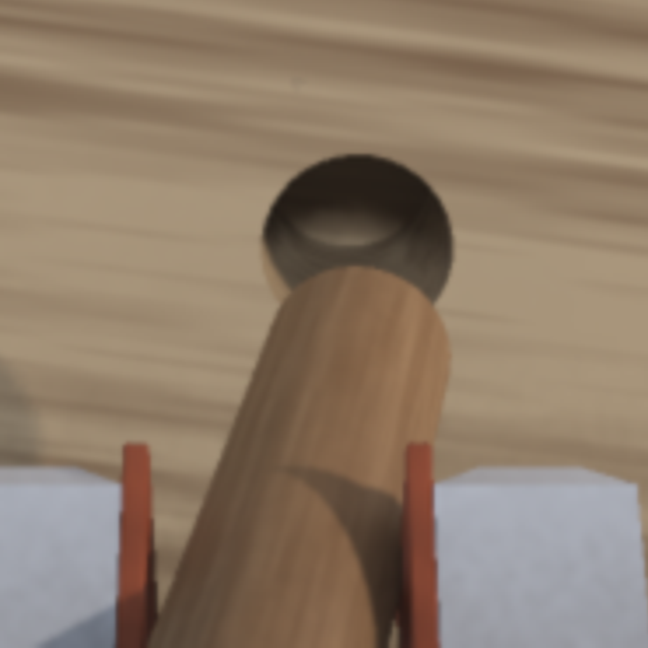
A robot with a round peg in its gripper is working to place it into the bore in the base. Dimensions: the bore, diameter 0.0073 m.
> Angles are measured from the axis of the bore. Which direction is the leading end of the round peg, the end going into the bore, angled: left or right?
right

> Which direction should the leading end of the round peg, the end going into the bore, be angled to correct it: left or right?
left

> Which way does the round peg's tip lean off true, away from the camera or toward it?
Toward

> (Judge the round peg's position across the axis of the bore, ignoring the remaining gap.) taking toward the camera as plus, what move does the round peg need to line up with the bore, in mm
+1.6 mm

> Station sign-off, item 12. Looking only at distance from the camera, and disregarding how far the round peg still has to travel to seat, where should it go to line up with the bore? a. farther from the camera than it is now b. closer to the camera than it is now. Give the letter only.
b

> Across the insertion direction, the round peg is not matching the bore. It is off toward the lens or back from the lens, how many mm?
Back from the lens, 1.6 mm.
